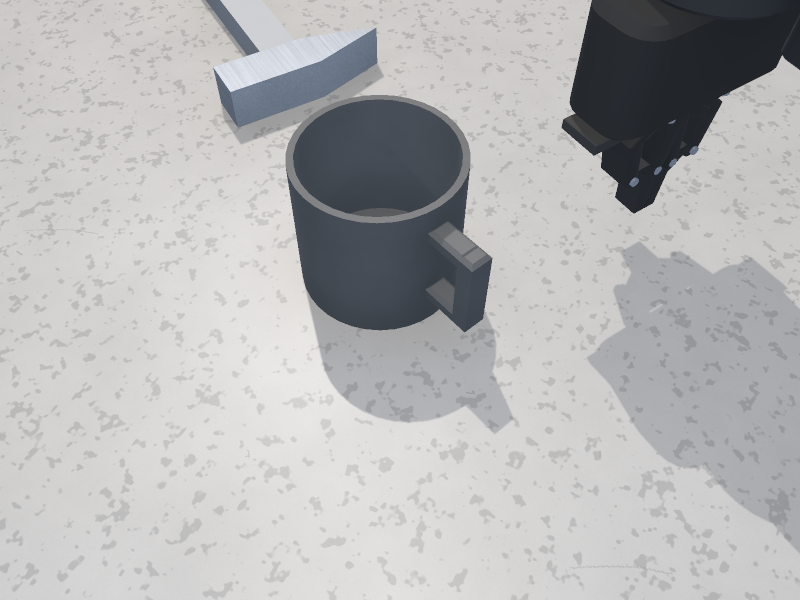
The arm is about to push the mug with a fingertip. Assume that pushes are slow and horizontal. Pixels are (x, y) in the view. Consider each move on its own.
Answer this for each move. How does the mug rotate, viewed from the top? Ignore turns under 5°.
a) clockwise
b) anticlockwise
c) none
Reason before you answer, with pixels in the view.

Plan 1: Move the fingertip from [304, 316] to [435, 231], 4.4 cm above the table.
Center of mass: [387, 230]
Looking along the push, its line passes 2.3 cm right of the center of mass.
Pushing on the right turns it counterclockwise.
Answer: b

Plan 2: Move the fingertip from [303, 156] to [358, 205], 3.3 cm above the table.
Center of mass: [387, 230]
The line of the push goes through the center of mass.
That leaves almost no lever to turn it.
Answer: c
